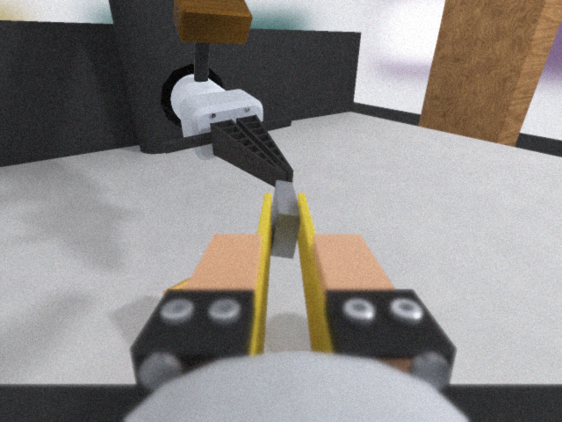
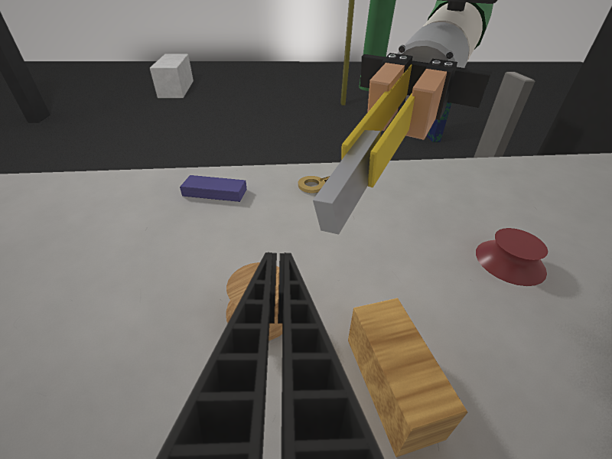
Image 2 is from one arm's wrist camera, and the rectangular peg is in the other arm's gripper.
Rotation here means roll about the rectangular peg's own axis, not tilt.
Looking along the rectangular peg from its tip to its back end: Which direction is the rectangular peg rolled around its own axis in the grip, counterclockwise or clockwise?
Counterclockwise
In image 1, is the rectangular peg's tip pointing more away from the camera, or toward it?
Away
